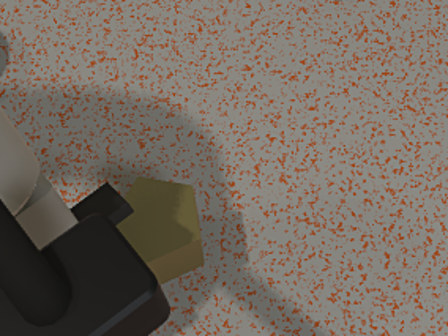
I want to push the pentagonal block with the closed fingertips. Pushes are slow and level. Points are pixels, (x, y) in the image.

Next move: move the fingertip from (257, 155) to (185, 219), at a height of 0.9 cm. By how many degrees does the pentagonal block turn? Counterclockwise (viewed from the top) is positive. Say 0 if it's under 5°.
0
